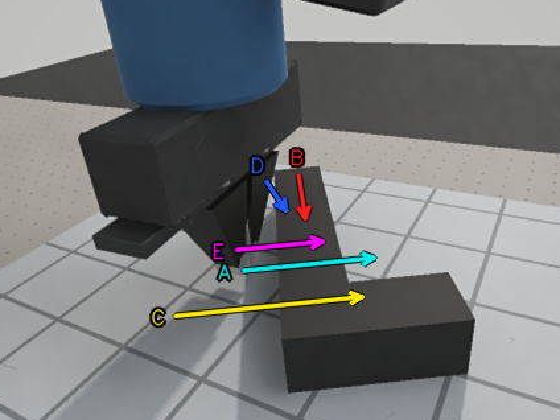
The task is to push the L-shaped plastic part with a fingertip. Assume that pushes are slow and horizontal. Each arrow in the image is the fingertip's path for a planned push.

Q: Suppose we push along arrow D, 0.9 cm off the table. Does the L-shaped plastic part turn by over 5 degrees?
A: No.
